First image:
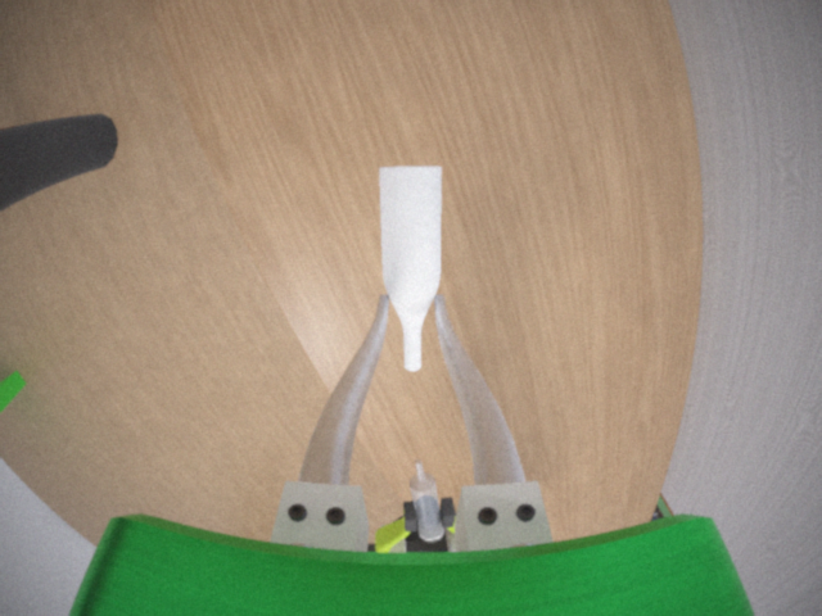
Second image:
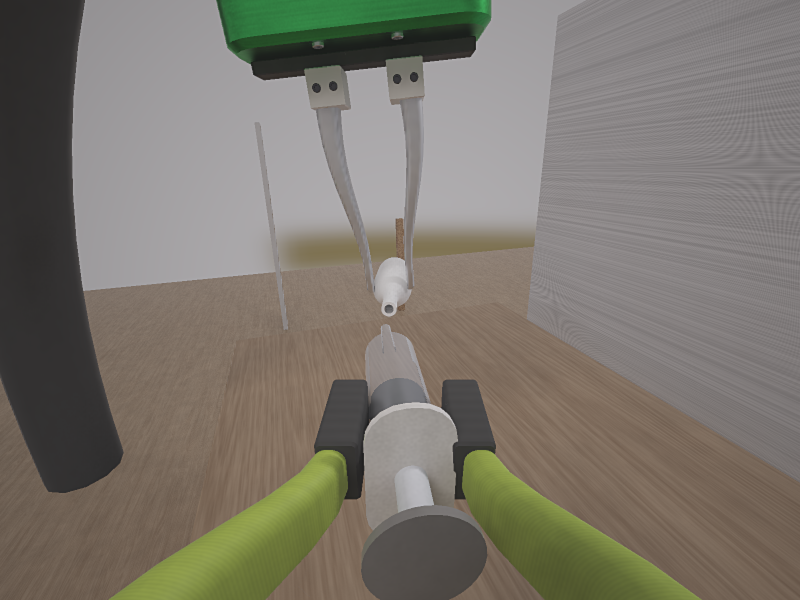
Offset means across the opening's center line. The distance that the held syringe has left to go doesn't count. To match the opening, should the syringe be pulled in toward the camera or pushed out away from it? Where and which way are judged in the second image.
Pushed out
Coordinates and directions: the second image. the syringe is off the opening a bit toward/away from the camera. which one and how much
toward, 10.0 mm
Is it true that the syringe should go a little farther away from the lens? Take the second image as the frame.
Yes
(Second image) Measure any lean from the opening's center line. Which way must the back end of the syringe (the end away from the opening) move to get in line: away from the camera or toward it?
Toward it
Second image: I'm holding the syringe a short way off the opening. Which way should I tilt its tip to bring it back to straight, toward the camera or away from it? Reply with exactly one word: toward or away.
away
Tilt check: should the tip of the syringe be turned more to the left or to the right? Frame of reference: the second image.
right
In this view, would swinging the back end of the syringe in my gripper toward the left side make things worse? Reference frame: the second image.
No
